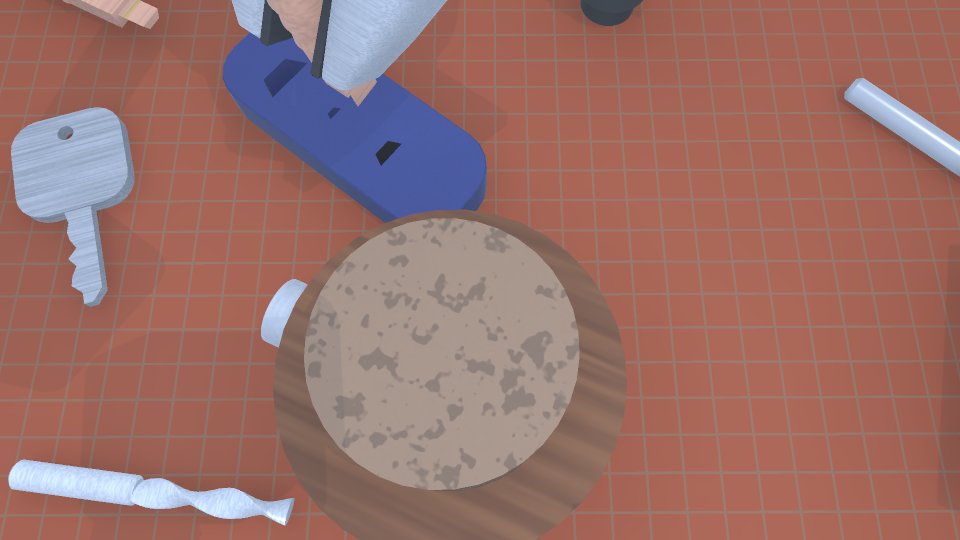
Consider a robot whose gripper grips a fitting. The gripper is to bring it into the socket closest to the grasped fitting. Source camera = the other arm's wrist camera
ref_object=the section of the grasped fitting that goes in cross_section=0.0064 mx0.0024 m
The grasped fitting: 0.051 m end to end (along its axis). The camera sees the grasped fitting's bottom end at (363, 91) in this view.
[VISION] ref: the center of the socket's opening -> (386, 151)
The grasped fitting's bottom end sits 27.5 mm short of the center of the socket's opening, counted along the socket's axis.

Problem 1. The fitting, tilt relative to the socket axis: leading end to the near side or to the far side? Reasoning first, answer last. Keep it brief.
If it were straight, the fitting would be seen about 34° from end-on
It's seen about 30° from end-on
Its upper end leans 34 - 30 = 4° to the near side, so its leading end points to the far side
Final answer: Far side
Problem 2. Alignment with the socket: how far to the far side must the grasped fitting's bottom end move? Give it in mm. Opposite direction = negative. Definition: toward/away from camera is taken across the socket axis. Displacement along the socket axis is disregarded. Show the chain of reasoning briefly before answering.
Leading end at (363, 91), socket at (386, 151)
Gap along the axis ≈ 27.5 mm
Pushed straight in, it lands at (382, 155)
Its miss has a component of 2.9 px to the near side
Scale that way ≈ 3.72 px/mm
Offset = 2.9 / 3.72 = 0.8 mm
Final answer: 0.8
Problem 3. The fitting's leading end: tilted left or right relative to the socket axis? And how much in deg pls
Right, 7 degrees
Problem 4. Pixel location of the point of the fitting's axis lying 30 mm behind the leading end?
(313, 7)
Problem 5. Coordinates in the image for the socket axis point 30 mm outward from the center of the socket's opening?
(365, 79)
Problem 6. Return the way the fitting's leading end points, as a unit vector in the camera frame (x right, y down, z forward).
[0.09, 0.21, 0.97]
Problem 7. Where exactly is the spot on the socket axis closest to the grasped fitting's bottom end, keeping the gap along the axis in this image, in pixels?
(367, 87)
